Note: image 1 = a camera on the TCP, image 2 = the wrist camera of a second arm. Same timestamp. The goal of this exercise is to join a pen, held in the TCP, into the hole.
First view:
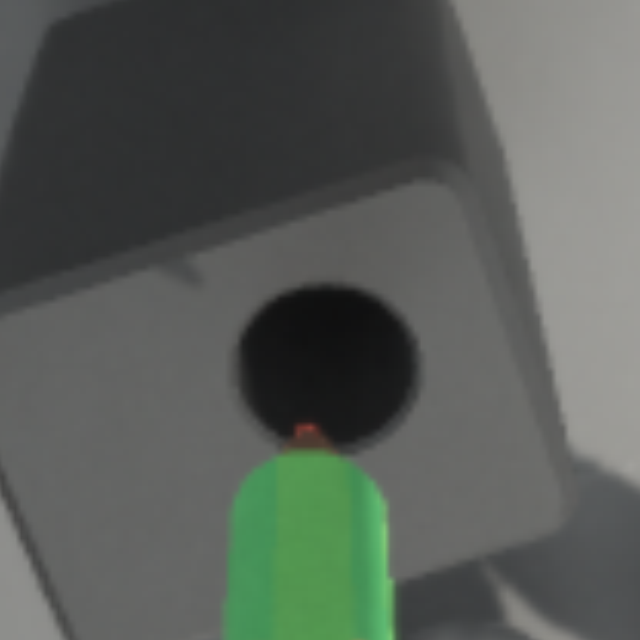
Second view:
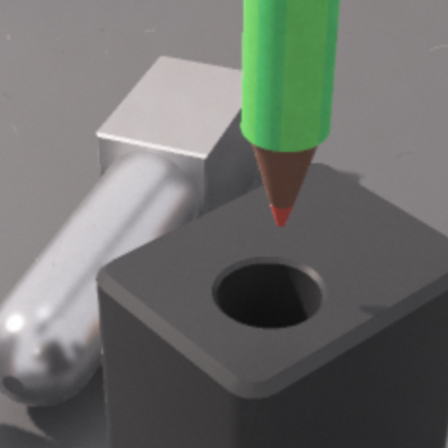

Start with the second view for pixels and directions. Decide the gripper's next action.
It's lined up and straight, so guide it straight in.
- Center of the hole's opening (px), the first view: (324, 370)
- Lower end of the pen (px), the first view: (308, 429)
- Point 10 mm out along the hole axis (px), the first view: (325, 437)
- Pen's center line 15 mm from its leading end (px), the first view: (308, 545)
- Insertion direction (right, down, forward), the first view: [0.01, -0.35, 0.94]
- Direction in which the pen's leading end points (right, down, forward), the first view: [0.01, -0.35, 0.94]
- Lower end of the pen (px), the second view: (281, 224)
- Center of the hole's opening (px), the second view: (269, 291)
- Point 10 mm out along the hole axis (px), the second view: (272, 218)
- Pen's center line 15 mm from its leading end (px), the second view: (286, 101)
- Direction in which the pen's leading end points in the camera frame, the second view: [0.02, 0.74, 0.67]
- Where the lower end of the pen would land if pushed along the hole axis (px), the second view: (278, 289)
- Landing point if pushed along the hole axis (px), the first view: (308, 370)
